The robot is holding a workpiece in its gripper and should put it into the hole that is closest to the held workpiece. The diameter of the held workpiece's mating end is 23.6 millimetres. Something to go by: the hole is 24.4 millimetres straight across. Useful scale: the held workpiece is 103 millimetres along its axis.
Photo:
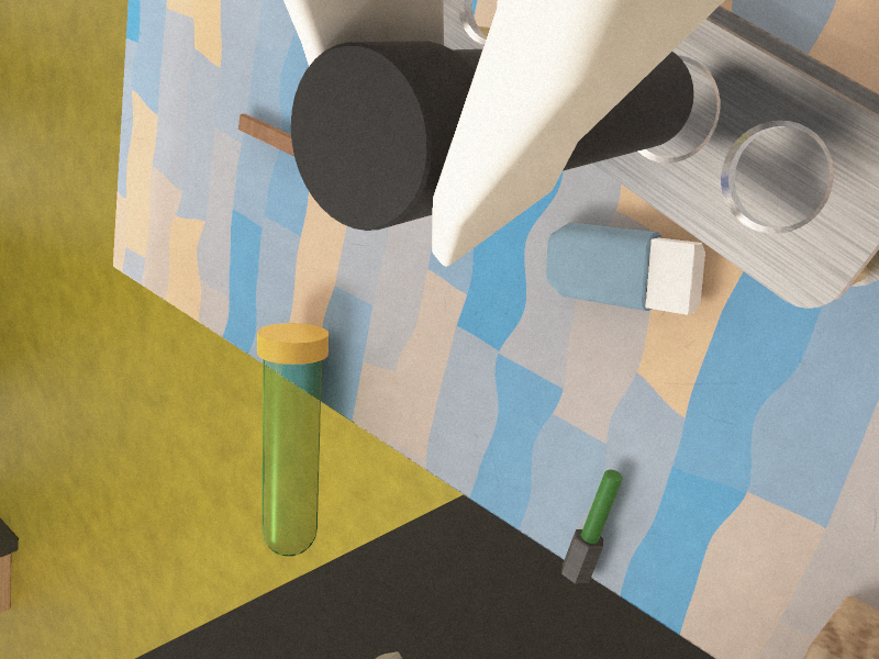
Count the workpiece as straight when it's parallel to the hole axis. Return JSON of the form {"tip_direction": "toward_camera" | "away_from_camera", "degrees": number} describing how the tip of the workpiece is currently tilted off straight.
{"tip_direction": "away_from_camera", "degrees": 5}
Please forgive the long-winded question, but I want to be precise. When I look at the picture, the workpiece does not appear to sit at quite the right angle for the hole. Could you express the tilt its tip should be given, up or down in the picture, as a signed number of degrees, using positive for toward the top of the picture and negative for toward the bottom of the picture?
-5°
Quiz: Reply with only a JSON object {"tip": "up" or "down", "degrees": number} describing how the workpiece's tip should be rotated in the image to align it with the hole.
{"tip": "down", "degrees": 5}
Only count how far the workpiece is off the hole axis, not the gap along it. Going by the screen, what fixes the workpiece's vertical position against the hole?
Bring it lower
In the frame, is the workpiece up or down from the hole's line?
It's up from the line in the frame.
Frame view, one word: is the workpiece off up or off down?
up
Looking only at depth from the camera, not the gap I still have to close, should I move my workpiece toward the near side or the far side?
Toward the far side.
